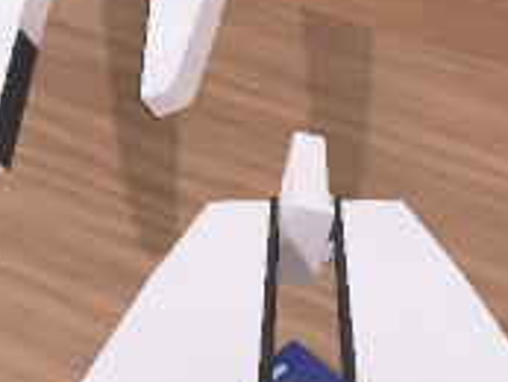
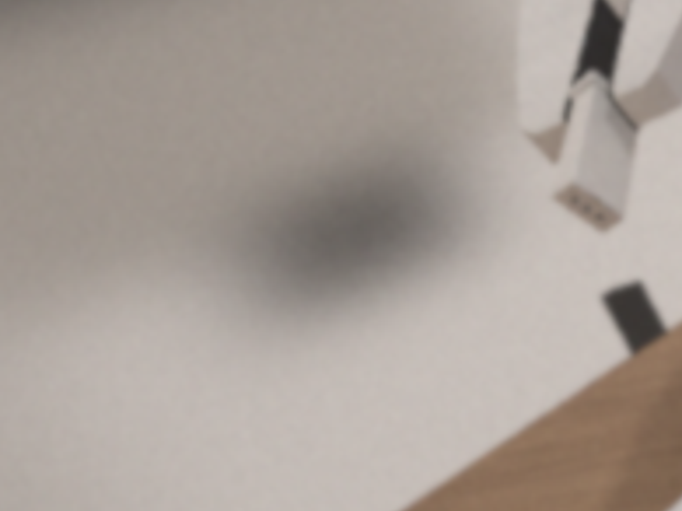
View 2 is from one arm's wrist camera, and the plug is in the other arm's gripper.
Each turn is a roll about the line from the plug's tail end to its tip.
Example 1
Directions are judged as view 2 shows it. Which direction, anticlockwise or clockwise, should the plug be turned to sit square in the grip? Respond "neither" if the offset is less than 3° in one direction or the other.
clockwise
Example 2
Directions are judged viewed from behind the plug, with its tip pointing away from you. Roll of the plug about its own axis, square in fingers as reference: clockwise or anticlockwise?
clockwise
